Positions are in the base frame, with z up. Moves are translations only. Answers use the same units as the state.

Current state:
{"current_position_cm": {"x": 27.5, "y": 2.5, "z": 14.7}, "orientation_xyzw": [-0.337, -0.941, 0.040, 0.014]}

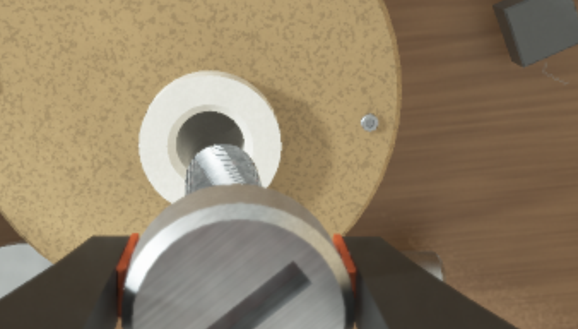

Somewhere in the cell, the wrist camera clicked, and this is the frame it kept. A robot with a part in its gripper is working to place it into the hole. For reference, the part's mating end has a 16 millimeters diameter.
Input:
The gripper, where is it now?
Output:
{"x": 27.5, "y": 2.5, "z": 14.7}
